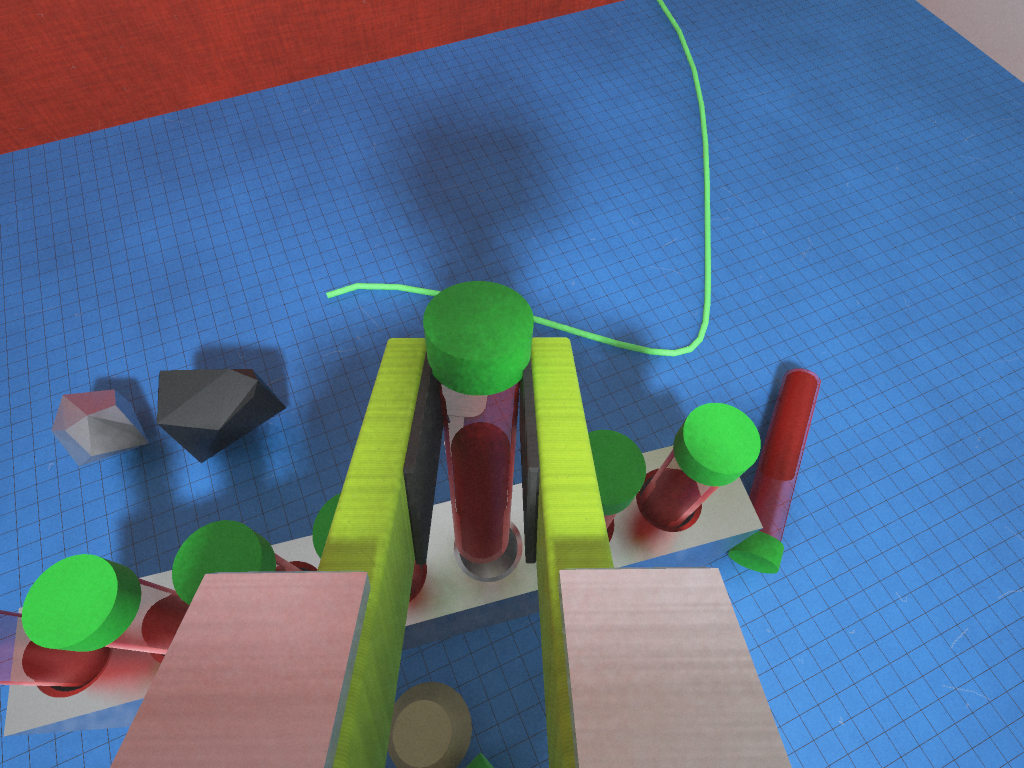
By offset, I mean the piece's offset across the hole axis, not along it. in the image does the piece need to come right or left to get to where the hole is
right
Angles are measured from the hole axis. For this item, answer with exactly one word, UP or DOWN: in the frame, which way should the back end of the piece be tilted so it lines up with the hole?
DOWN
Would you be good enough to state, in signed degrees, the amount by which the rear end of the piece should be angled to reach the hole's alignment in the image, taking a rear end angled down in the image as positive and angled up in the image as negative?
+10°
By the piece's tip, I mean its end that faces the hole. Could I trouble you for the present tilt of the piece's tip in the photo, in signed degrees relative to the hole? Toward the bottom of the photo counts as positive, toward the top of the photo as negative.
+10°
